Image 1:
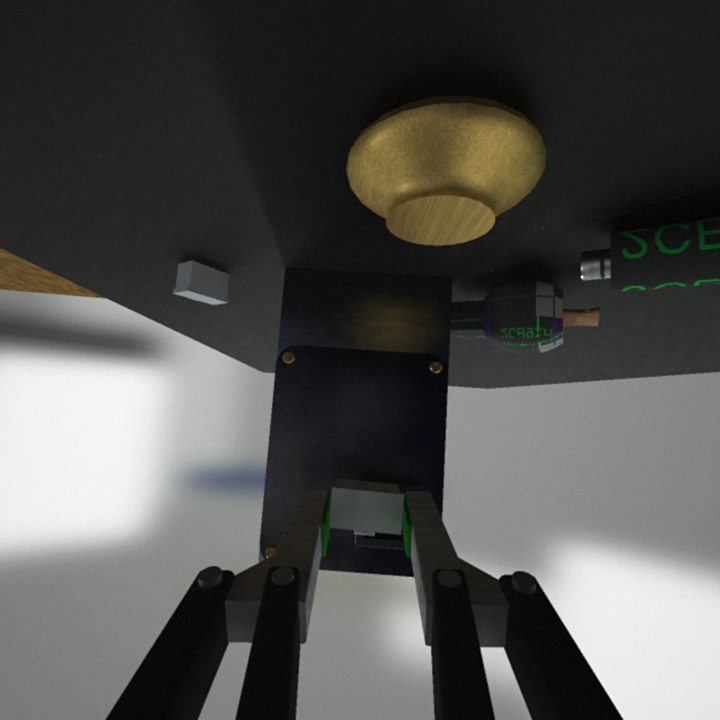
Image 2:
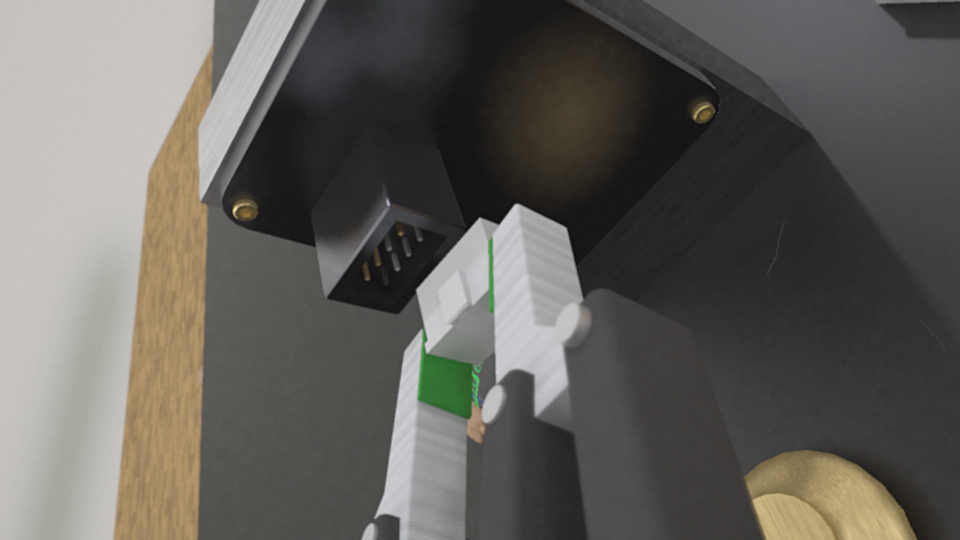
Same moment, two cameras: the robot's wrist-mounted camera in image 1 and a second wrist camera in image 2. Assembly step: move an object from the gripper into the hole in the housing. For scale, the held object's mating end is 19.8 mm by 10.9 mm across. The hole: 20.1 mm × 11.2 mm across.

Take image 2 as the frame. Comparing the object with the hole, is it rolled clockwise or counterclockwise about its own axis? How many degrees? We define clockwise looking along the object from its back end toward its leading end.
2 deg clockwise
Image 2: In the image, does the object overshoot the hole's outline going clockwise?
Yes.
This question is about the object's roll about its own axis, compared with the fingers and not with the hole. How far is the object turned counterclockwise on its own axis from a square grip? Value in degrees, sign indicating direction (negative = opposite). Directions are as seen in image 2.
-5
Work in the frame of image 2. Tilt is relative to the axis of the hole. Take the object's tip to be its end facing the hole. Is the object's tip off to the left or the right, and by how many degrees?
The right, 2°
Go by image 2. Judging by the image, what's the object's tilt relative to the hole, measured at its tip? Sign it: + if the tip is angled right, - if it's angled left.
2°
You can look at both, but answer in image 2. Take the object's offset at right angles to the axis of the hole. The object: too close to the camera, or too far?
Too close
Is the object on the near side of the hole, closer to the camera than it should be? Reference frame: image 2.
Yes
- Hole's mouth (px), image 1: (393, 523)
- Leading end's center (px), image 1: (365, 498)
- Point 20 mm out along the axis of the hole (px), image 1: (398, 544)
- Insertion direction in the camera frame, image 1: [0.02, 0.11, 0.99]
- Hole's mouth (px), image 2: (395, 265)
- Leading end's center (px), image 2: (471, 262)
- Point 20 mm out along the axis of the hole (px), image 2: (416, 350)
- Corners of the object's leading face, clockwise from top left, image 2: (479, 216), (527, 235), (463, 302), (416, 288)
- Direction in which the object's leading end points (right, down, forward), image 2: [-0.23, -0.73, 0.64]
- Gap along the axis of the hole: 6 mm
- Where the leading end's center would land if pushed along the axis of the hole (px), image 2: (463, 240)
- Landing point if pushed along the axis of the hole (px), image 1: (365, 494)
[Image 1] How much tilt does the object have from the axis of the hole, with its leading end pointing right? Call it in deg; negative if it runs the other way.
-1
